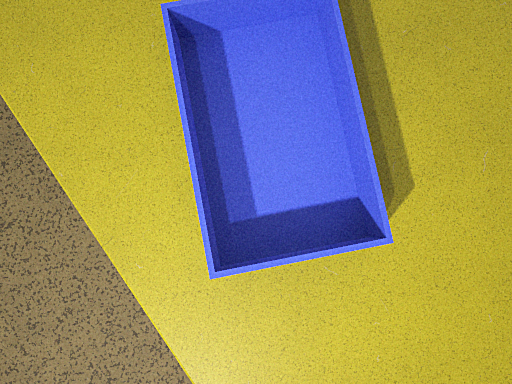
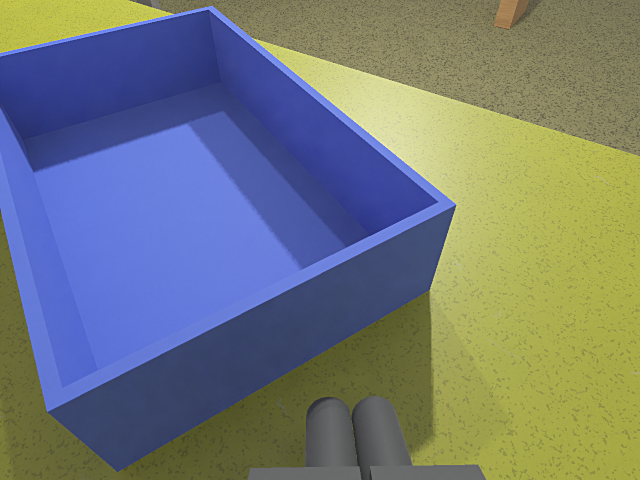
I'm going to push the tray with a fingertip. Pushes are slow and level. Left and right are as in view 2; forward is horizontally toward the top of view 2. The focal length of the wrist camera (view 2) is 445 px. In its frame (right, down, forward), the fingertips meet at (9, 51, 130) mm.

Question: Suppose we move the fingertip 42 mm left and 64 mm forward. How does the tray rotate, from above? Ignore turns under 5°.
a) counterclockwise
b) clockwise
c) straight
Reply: c
